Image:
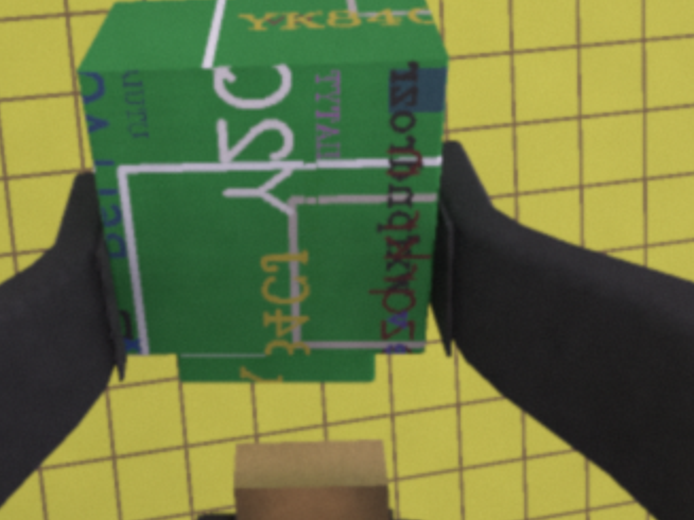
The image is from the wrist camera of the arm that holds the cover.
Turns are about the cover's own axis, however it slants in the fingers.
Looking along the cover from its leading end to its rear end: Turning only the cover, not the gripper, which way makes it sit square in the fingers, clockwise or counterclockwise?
Clockwise
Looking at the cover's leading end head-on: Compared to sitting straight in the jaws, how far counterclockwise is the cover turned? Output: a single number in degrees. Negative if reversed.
4
